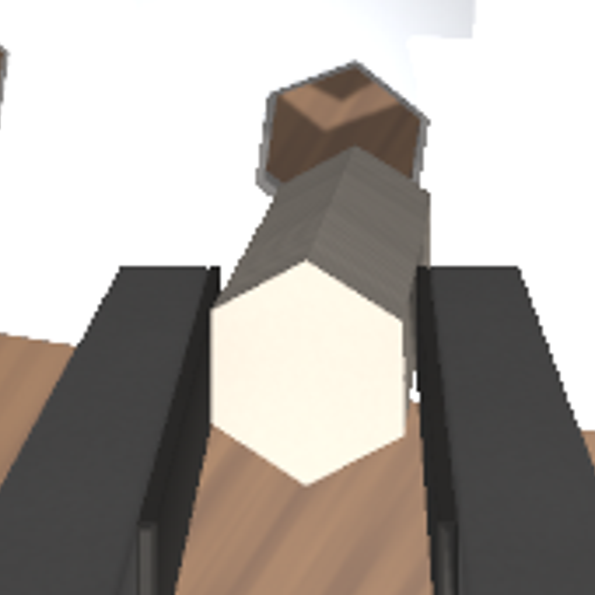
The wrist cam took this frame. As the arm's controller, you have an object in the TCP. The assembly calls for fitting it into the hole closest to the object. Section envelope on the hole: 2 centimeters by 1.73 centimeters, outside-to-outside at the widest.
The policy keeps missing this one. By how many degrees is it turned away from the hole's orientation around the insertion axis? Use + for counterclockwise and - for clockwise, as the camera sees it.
9°
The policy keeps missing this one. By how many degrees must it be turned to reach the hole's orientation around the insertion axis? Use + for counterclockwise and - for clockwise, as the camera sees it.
-9°
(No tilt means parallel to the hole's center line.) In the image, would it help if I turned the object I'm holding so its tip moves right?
No
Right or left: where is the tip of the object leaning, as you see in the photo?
right
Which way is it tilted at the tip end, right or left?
right
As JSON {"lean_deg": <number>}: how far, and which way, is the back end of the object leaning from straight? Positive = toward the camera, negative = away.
{"lean_deg": 2}
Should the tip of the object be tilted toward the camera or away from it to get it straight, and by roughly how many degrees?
Toward the camera, 2°
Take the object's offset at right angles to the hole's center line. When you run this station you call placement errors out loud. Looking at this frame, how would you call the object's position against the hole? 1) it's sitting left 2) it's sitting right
2
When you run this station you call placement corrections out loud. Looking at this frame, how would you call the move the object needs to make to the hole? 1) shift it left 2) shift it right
1
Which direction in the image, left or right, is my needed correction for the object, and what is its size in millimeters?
Left, 2.4 mm
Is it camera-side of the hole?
No.
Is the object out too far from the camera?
Yes
